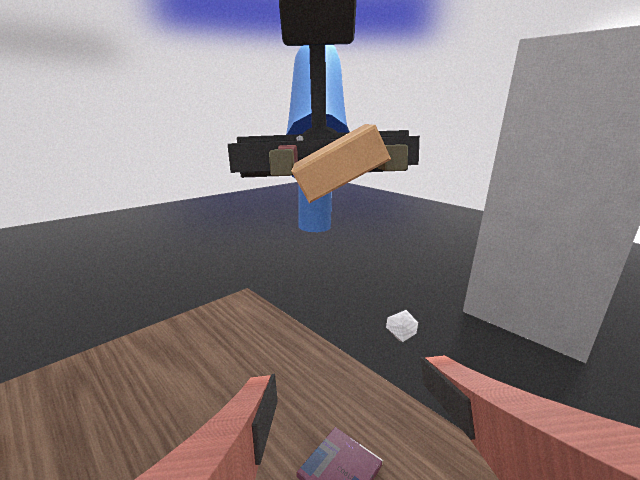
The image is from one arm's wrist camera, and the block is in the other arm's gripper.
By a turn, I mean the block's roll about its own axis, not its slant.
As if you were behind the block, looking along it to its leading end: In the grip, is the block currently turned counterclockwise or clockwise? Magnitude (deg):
clockwise, 26.2°
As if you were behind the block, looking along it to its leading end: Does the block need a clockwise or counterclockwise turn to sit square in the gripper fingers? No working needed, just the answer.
counterclockwise
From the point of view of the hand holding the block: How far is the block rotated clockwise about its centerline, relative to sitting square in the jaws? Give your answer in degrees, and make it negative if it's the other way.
26.2
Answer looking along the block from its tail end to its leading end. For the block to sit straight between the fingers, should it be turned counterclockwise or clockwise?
counterclockwise
